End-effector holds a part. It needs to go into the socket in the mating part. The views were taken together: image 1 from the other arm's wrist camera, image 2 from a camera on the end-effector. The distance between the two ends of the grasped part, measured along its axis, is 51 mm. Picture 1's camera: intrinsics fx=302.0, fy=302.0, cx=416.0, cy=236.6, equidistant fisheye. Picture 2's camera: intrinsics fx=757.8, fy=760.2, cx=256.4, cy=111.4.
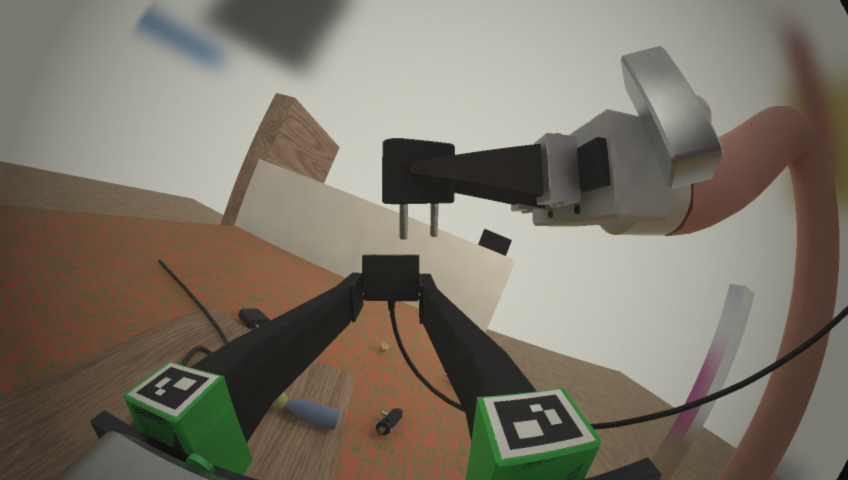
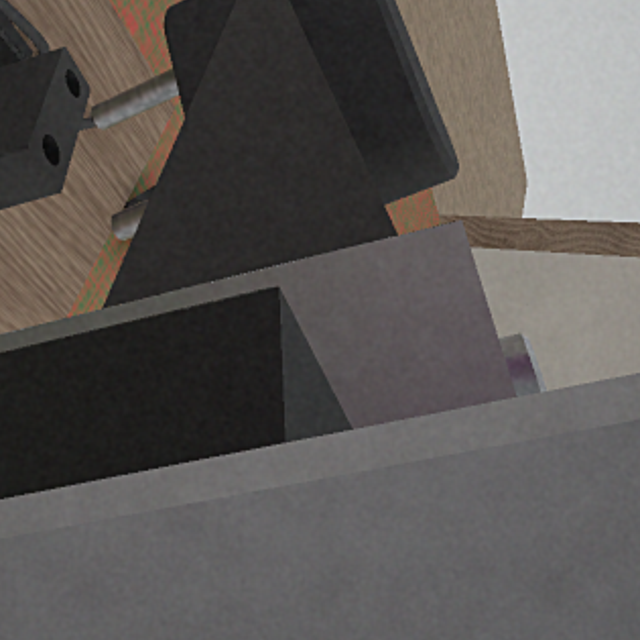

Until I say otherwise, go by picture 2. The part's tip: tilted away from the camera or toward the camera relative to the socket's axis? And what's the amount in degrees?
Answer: Away, 5°

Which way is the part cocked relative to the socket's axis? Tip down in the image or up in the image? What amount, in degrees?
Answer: Down, 7°

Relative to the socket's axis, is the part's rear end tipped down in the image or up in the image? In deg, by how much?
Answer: Up, 7°

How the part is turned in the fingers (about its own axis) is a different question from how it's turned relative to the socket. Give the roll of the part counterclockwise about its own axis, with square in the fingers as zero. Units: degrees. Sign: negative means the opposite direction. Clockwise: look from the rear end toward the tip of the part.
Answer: 31

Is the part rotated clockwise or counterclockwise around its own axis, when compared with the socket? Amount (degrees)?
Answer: Counterclockwise, 31°

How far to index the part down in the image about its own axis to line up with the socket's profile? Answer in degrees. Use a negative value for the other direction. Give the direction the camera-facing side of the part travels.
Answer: -31

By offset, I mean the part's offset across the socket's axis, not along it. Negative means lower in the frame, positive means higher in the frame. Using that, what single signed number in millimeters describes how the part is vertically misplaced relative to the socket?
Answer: -11.1 mm

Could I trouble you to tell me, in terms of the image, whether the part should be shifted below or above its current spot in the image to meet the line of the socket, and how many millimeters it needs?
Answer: Above, 11.1 mm

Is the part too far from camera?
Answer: No

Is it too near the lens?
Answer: Yes
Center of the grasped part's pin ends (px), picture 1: (419, 237)
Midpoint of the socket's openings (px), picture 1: (391, 255)
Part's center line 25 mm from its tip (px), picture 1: (419, 190)
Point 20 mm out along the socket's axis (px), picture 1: (391, 217)
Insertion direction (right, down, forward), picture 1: [0.00, 1.00, 0.00]
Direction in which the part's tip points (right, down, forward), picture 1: [-0.01, 0.99, 0.16]
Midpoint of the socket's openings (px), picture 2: (62, 114)
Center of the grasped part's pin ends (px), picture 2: (106, 171)
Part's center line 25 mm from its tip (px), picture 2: (243, 110)
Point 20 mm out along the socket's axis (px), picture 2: (168, 82)
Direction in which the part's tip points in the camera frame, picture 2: [-0.88, 0.39, 0.29]
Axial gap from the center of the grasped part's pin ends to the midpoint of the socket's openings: 9.2 mm
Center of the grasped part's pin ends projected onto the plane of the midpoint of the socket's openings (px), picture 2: (55, 186)
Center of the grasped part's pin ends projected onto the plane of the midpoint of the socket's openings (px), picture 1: (419, 254)

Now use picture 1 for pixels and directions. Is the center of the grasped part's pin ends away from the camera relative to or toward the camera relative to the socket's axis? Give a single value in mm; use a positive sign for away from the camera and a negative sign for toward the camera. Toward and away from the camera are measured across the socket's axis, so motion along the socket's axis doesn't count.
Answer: 2.8

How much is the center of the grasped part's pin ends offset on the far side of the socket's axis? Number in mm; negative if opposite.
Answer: 2.8
